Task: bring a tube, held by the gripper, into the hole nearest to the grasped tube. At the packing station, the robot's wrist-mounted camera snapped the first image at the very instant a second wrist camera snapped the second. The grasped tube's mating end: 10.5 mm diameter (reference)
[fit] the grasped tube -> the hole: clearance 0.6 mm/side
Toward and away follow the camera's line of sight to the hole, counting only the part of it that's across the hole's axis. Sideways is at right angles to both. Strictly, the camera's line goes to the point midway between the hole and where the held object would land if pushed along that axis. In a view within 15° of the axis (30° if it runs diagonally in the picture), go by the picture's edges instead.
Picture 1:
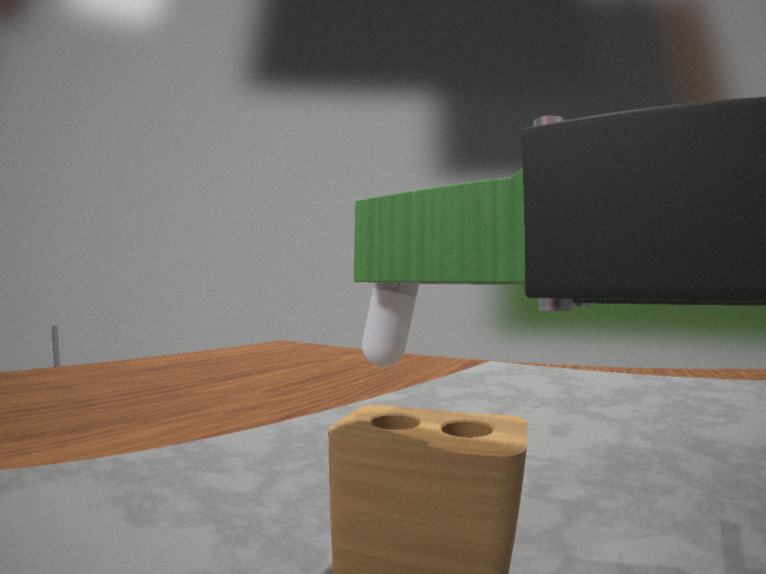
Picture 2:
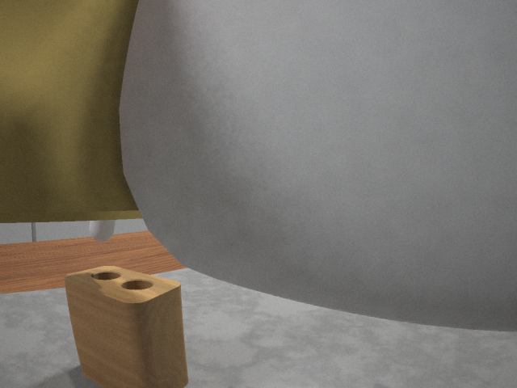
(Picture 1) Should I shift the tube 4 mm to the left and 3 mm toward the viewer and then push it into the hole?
No. That move goes the wrong way. Swing the tube's top 11 deg to the left, pivoting on its lower end. Shift the tube 4 mm to the right and 3 mm toward the viewer. Then push it straight in.
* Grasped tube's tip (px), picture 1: (379, 366)
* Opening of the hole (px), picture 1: (395, 420)
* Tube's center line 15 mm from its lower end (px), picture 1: (392, 305)
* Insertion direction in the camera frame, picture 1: [-0.01, 1.00, -0.01]
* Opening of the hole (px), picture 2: (106, 275)
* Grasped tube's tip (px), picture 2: (99, 241)
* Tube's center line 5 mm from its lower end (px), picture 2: (101, 229)
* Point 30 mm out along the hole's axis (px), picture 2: (103, 198)
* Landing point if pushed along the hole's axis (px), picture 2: (102, 272)
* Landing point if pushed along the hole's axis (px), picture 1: (378, 416)
